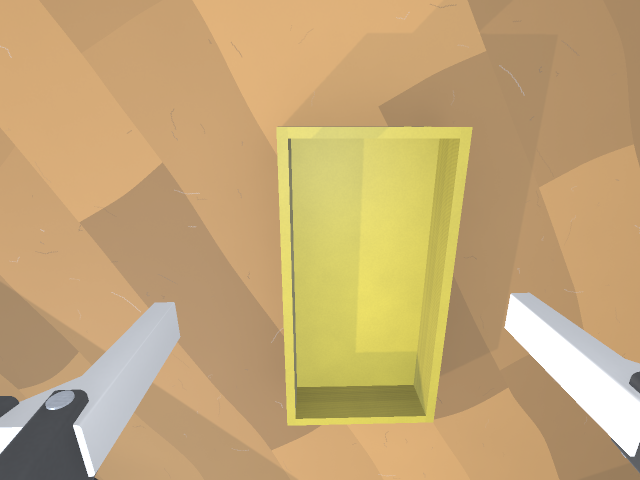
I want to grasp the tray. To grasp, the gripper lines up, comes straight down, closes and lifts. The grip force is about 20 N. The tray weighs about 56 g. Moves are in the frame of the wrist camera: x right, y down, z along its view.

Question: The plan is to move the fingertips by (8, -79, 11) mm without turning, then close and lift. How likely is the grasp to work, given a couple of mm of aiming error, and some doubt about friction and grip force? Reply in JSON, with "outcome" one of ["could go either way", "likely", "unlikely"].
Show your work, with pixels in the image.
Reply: Open fingertips: (212, 92) and (511, 88)
Their height above the table: 17 mm
Way in: clear.
Between the pads: nothing. They close 5 mm to the side of it.
Answer: {"outcome": "unlikely"}

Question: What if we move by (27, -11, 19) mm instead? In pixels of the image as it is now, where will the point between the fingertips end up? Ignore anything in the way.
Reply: (410, 276)

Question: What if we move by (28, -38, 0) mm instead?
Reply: (429, 199)

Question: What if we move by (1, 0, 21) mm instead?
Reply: (344, 303)

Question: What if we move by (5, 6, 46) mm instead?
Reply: (348, 306)
